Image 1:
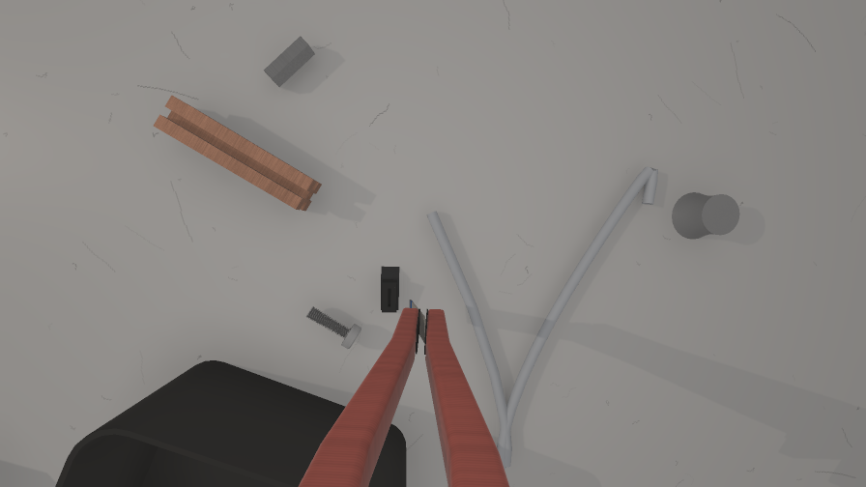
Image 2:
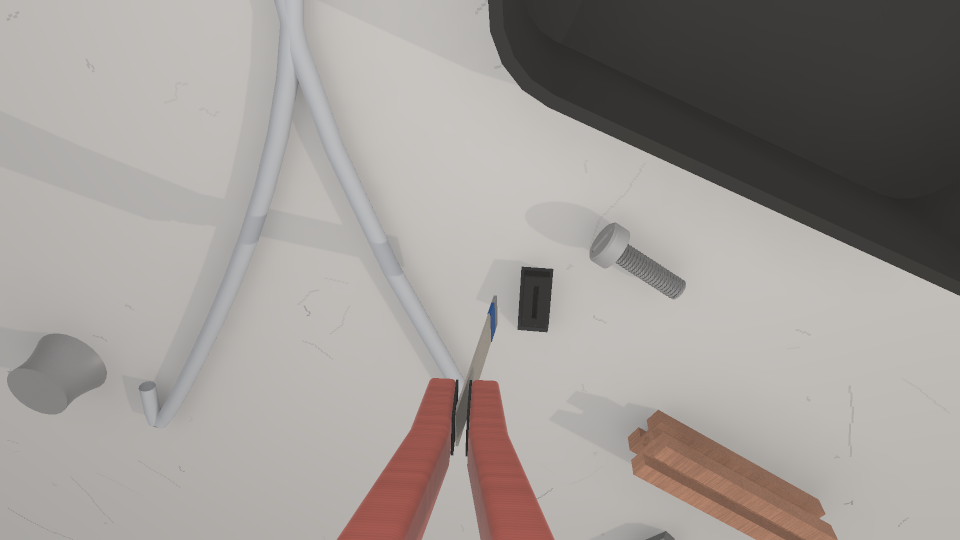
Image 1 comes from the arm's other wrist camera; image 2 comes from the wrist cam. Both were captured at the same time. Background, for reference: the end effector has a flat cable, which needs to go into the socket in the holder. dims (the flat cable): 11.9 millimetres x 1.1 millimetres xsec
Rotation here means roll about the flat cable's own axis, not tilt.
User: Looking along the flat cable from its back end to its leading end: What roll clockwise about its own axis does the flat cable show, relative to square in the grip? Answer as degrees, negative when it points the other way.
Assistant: -4
